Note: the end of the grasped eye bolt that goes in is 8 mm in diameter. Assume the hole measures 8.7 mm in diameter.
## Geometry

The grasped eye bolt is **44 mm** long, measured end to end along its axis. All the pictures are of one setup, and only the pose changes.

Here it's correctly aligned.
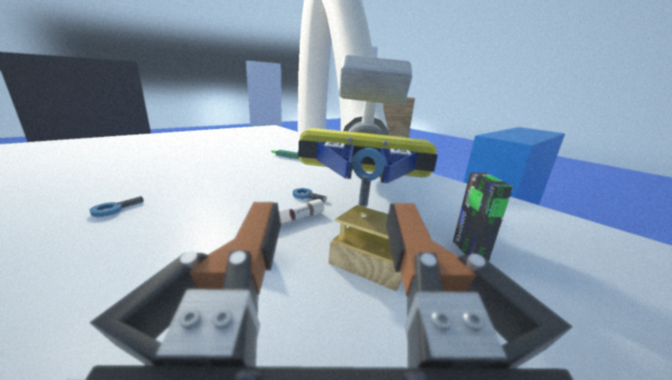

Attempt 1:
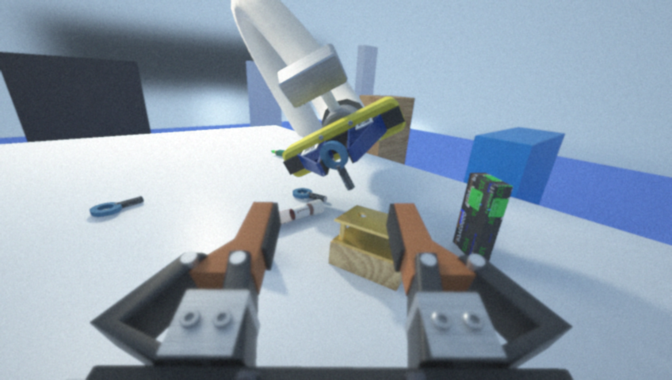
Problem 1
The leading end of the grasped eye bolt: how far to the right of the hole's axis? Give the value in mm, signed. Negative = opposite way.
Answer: -11.1

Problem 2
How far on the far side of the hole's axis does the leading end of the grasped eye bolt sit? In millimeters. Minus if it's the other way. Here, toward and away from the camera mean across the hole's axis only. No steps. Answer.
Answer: 23.7

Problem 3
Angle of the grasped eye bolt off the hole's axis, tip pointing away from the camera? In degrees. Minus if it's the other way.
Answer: 8

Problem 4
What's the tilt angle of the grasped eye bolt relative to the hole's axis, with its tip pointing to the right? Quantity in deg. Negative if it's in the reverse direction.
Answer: 31

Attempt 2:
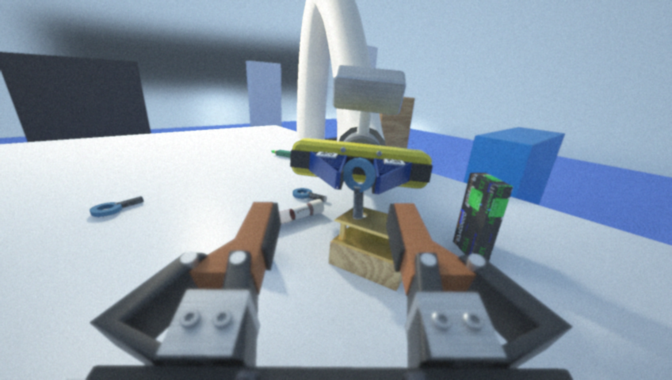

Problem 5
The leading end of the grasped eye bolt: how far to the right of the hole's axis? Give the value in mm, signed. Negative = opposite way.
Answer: -2.5

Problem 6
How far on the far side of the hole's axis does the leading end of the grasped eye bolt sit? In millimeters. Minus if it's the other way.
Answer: -11.0

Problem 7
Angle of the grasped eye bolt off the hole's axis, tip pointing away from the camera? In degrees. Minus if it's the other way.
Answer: -3

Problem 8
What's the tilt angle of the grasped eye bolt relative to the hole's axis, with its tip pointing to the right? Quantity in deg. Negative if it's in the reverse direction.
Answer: 6

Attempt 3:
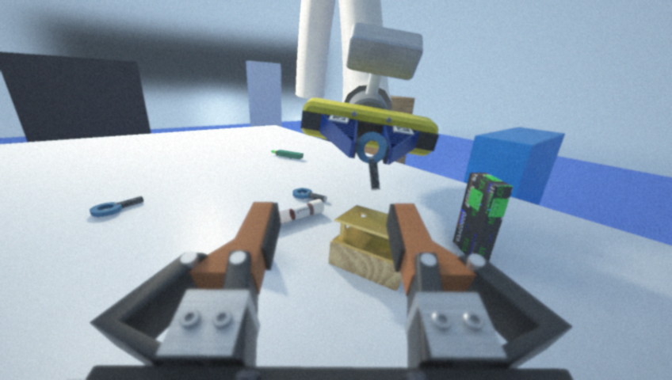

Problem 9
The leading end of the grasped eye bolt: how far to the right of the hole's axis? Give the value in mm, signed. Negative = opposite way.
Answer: 8.1

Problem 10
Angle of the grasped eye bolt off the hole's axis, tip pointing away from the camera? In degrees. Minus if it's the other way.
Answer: -23

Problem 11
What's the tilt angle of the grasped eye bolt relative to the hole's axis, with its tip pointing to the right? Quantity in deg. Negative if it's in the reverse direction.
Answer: 14

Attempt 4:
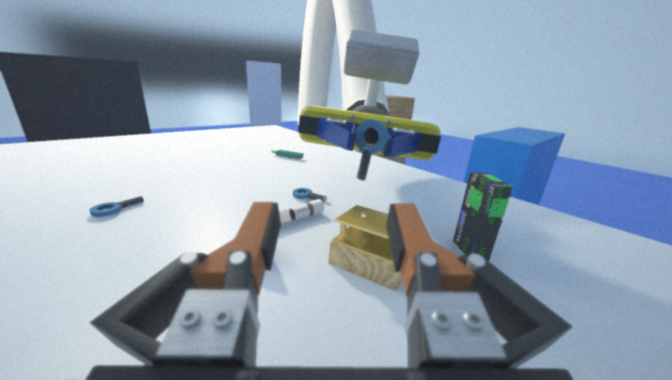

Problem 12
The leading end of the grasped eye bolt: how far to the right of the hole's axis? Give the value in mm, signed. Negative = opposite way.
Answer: -4.2

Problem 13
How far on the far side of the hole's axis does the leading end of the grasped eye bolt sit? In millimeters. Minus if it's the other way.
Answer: 0.3

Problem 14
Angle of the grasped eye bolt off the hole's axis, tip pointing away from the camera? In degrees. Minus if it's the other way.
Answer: 0

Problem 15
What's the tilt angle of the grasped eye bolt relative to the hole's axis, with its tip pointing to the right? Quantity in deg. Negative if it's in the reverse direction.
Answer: -7

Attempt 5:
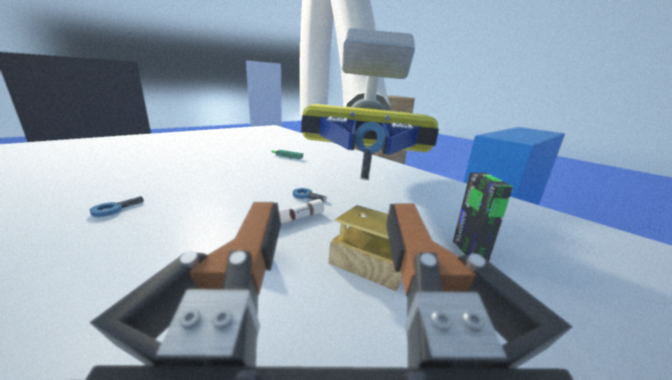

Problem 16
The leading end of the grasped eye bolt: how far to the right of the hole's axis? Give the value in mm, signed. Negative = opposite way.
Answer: -1.4

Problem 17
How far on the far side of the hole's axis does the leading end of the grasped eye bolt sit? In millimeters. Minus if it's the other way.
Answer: 2.7

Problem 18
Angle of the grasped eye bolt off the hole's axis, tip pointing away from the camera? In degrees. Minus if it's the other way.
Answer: -20

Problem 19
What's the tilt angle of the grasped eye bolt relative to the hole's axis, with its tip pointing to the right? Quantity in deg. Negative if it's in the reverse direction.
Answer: 0

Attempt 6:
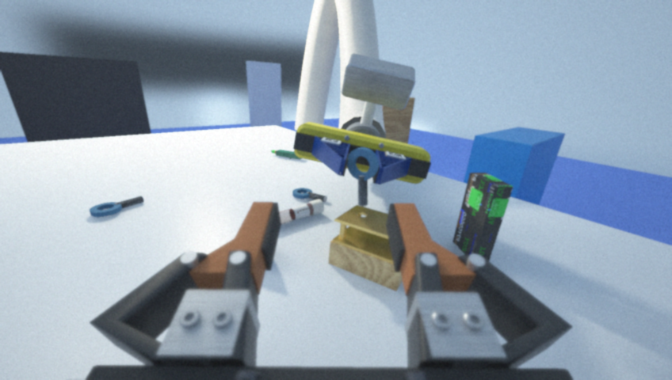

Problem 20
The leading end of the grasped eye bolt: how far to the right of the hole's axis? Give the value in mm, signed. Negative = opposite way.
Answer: -0.1

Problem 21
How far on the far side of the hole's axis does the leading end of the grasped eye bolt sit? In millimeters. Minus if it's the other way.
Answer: 1.3

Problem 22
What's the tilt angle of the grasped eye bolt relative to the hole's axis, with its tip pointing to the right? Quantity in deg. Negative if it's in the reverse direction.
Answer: 7

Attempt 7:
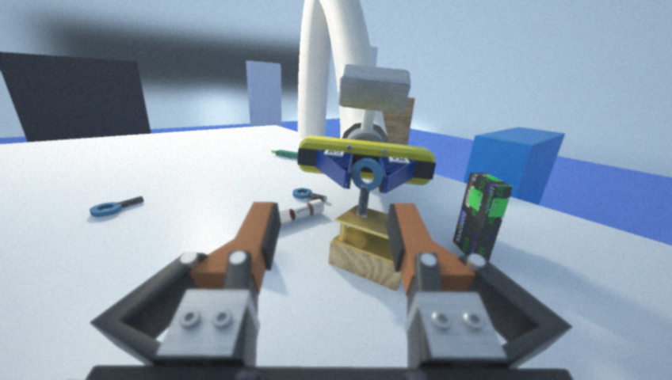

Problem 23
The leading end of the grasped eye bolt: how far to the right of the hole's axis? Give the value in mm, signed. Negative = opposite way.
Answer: 0.0

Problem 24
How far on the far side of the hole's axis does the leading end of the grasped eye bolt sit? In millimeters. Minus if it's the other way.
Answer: -0.1

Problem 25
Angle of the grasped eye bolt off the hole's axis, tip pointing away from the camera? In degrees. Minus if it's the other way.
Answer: 0

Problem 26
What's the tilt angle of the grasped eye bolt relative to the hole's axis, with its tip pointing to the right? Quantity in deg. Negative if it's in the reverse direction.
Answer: 0
